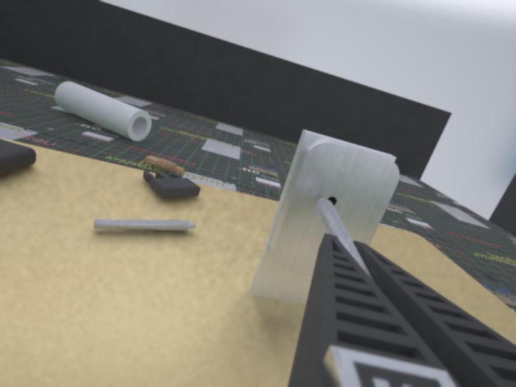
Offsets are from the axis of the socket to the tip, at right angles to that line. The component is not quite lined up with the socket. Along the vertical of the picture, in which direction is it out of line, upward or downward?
Upward
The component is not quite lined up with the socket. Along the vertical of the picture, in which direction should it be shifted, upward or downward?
Downward
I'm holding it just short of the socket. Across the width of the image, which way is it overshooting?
To the left.
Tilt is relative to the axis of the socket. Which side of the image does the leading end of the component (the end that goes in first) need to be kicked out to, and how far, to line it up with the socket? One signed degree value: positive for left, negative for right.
5°
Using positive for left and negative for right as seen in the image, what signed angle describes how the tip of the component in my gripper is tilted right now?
-5°
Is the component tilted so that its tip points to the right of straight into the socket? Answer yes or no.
yes
